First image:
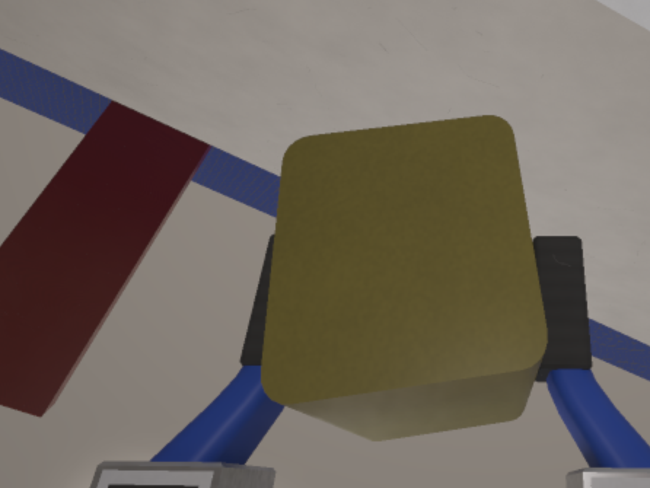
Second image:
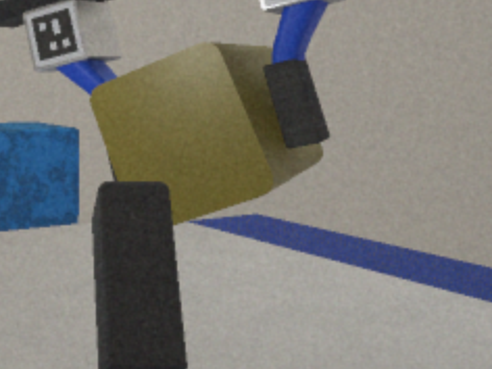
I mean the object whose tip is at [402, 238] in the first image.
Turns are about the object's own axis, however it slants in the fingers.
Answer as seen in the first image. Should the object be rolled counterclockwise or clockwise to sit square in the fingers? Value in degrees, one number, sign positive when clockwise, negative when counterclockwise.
+8
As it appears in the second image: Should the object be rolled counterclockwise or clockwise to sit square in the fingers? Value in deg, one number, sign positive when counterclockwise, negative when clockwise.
-8
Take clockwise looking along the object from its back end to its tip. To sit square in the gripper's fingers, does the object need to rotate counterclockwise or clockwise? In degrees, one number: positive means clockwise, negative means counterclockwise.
-8
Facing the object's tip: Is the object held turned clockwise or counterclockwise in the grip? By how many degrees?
8° counterclockwise
